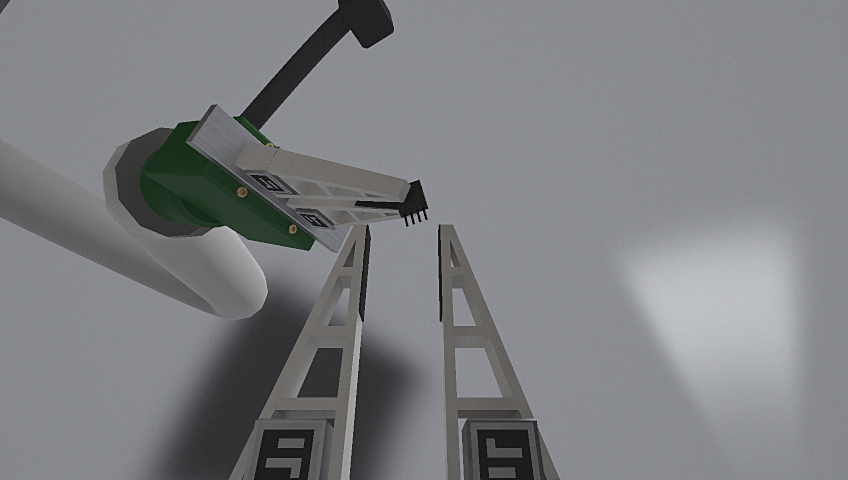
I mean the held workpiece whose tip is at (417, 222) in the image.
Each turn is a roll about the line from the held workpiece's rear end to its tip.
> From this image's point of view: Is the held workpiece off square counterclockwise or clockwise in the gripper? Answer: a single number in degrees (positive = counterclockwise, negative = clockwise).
-12
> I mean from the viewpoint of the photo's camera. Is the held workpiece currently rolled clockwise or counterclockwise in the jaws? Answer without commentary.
Clockwise
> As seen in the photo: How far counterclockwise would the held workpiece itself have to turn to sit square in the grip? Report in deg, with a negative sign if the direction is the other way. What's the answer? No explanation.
12
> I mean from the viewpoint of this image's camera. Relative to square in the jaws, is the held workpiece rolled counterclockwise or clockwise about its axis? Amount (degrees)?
12° clockwise
